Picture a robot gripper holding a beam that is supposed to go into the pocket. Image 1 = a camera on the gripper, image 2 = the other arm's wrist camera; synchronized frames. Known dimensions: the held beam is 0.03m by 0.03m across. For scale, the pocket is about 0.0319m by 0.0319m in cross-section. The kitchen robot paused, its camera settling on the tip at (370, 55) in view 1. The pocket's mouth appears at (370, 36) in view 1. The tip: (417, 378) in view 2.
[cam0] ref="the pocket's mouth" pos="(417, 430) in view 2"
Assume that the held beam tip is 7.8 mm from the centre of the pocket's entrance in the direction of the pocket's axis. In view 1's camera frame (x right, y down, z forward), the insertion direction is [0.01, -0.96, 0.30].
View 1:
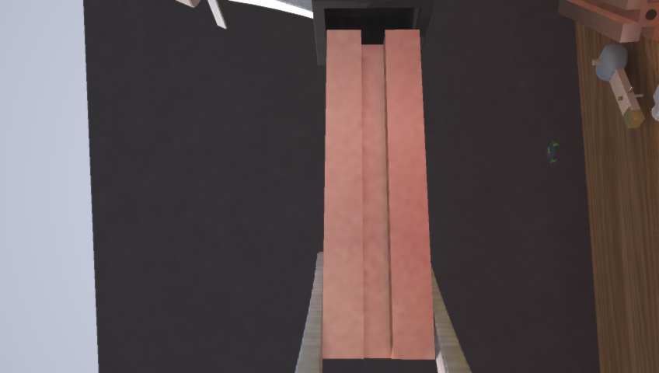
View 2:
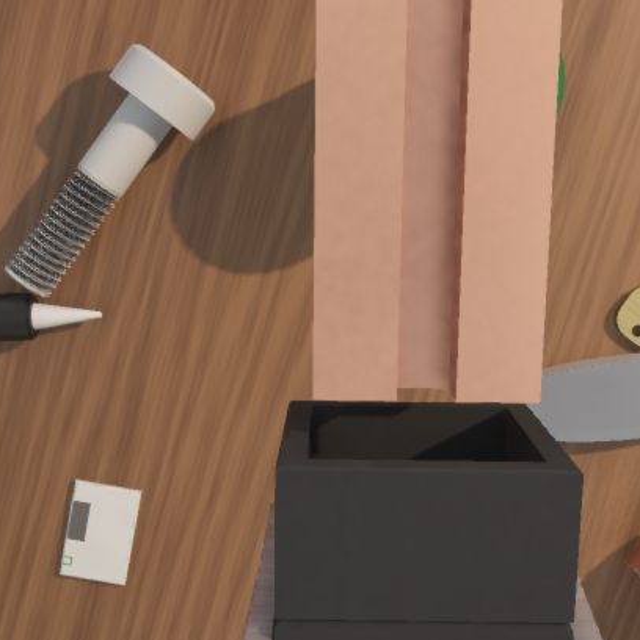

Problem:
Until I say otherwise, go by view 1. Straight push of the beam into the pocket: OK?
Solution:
Yes. It's lined up and straight, so guide it straight in.

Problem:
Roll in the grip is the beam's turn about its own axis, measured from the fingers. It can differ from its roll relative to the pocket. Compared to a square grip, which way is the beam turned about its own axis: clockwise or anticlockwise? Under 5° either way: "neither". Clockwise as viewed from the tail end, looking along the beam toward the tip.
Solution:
neither
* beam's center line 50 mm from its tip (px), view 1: (372, 190)
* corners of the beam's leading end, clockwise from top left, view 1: (326, 30), (419, 29), (408, 76), (329, 76)
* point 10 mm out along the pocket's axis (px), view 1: (370, 60)
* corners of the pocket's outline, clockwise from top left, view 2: (312, 405), (507, 407), (547, 462), (306, 459)
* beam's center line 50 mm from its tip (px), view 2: (428, 20)
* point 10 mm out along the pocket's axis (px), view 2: (419, 364)
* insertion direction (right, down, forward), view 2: [-0.01, 0.98, 0.20]
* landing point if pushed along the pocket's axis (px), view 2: (415, 430)
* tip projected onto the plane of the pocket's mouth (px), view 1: (370, 36)

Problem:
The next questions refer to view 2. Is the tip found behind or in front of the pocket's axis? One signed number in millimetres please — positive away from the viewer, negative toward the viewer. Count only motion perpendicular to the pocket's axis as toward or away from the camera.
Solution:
0.1
